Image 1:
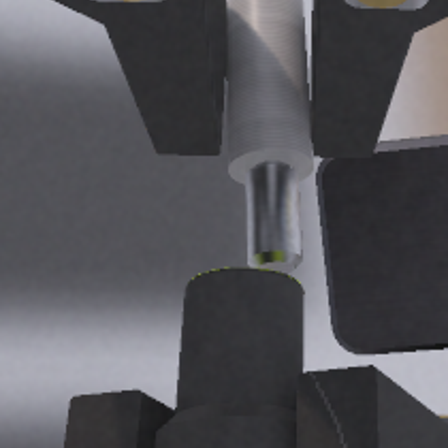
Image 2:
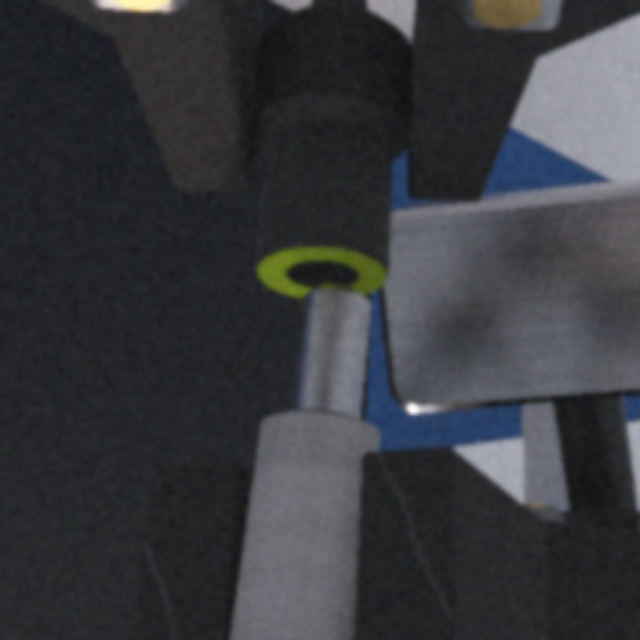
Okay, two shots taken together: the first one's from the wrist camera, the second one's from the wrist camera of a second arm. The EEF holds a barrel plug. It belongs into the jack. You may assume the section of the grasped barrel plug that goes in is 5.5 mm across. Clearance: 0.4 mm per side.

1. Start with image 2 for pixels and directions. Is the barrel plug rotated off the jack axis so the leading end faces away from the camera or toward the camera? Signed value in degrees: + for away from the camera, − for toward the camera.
-1.7

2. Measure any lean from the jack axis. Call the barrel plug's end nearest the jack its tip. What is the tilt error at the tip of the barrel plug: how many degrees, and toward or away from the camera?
1.7° toward the camera

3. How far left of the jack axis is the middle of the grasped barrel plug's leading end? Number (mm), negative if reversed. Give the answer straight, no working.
-1.3

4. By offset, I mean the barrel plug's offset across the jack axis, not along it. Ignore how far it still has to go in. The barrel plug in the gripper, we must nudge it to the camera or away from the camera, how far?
Away from the camera, 4.1 mm.

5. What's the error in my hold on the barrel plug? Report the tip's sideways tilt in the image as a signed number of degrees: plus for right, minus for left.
3.4°
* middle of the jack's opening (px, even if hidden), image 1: (245,288)
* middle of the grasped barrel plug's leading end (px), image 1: (275,268)
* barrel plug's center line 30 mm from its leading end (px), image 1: (265,19)
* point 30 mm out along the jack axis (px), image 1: (257,26)
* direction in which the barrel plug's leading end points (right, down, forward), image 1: [0.09, 0.86, -0.50]
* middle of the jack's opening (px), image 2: (322,274)
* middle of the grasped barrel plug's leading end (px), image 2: (337,292)
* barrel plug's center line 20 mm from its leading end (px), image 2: (306,554)
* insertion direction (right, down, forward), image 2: [0.00, -0.86, 0.50]
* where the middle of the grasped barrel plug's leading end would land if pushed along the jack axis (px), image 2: (339,254)
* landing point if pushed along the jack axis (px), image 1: (274,301)
